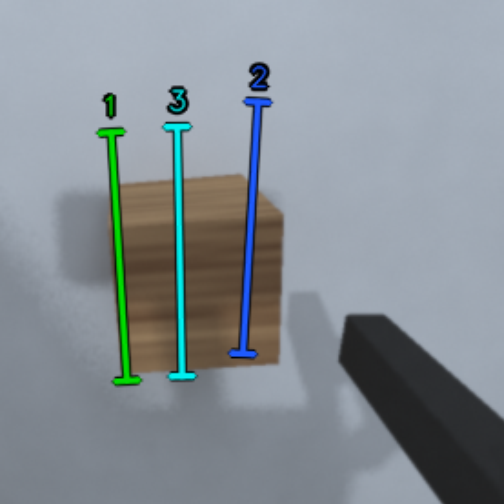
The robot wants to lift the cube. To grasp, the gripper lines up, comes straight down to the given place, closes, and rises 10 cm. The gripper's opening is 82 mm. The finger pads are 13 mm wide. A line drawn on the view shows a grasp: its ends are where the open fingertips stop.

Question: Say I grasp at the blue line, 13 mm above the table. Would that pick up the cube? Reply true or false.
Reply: true
